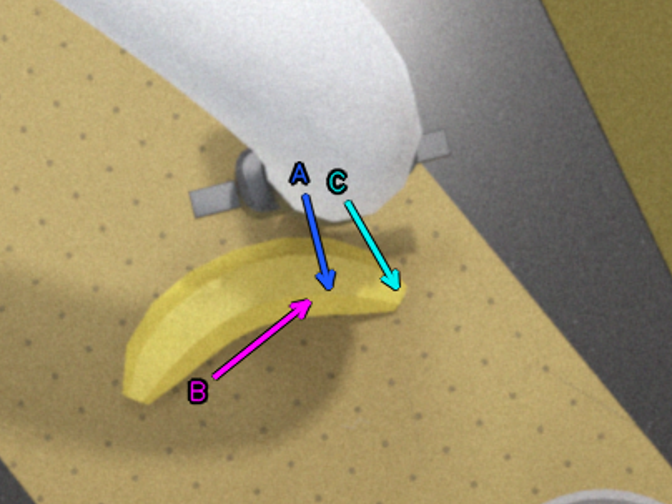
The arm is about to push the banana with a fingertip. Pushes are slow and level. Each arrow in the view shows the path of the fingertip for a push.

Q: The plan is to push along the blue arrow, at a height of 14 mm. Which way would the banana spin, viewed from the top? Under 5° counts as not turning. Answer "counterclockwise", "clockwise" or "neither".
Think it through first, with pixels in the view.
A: The push goes from (305, 196) to (328, 286).
In the view, it goes mostly down.
The center of mass is at (251, 301).
The push's line passes right of the center of mass.
Pushing down, right of the center of mass, turns it clockwise.
Answer: clockwise
